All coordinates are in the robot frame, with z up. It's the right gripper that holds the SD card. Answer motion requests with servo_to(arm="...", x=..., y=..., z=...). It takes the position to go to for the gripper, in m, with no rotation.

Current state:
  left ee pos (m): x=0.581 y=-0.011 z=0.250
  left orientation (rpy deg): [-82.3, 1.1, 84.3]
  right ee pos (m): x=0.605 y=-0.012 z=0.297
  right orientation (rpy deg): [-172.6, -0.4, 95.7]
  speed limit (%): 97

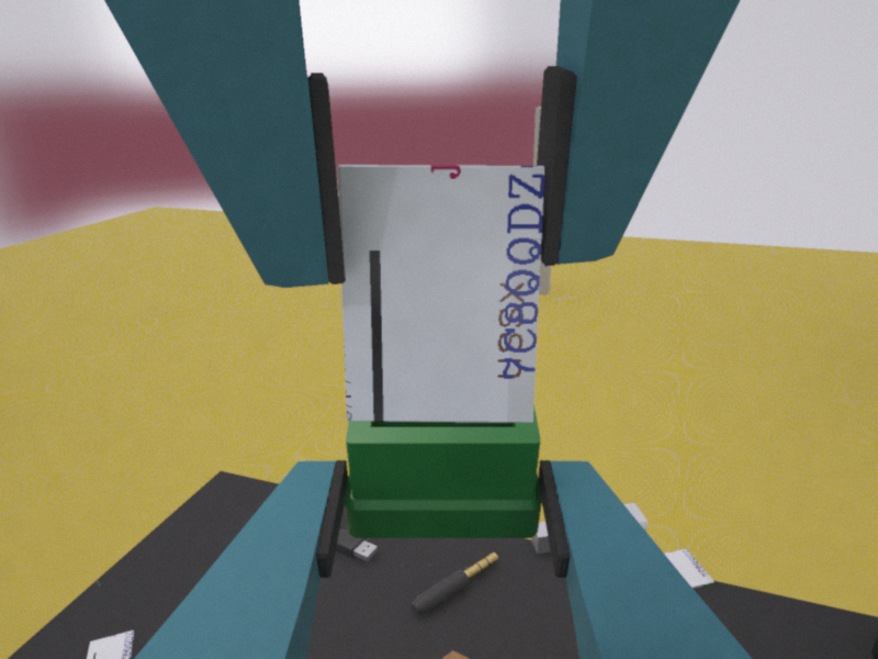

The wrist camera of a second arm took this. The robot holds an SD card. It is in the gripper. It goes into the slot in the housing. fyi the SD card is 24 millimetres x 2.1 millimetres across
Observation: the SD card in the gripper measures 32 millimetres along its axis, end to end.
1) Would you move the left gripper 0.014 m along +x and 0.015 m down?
servo_to(arm="left", x=0.595, y=-0.011, z=0.235)
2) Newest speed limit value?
97%
